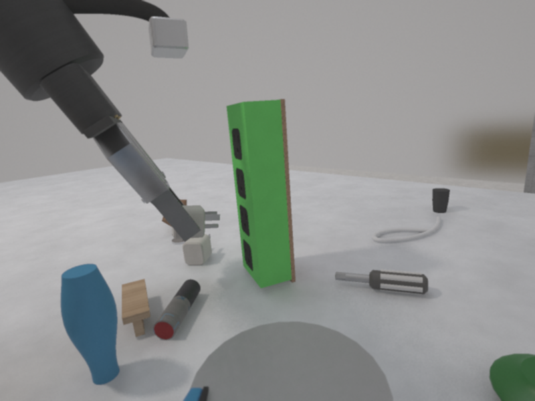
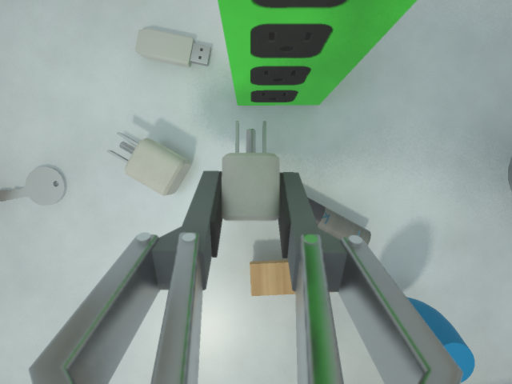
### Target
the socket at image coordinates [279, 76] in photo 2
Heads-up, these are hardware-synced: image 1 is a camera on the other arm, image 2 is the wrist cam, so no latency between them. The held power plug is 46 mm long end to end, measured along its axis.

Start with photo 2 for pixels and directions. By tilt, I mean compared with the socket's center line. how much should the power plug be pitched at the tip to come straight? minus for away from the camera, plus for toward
+9°

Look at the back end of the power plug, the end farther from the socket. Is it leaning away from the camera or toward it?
Toward it

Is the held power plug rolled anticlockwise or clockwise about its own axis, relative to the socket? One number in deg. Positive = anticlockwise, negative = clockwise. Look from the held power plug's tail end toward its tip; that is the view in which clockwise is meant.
0

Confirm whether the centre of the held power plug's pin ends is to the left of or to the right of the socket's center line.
Left

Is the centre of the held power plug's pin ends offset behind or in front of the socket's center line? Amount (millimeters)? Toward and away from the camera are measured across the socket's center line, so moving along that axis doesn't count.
1.5 mm in front

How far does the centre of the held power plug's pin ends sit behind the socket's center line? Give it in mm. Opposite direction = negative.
-1.5

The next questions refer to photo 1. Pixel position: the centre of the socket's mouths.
(244, 220)

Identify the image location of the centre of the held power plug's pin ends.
(218, 220)

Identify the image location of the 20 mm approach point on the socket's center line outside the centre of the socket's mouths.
(225, 224)

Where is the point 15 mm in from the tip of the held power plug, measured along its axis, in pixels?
(204, 220)

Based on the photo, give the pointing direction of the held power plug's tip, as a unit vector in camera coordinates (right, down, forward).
[0.93, -0.02, 0.38]

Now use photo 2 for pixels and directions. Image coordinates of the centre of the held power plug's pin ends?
(250, 126)

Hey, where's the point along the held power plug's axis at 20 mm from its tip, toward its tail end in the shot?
(250, 166)

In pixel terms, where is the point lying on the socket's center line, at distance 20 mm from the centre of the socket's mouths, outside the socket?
(279, 118)

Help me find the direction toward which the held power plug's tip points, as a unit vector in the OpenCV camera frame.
[0.00, -0.99, 0.10]

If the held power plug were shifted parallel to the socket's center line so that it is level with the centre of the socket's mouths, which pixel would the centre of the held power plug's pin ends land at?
(250, 76)

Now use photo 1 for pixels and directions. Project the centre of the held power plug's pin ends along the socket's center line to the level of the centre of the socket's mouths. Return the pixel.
(240, 216)

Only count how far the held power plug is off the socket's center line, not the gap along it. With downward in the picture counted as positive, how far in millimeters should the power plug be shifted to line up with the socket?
+5.2 mm

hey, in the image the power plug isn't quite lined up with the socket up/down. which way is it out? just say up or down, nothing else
up
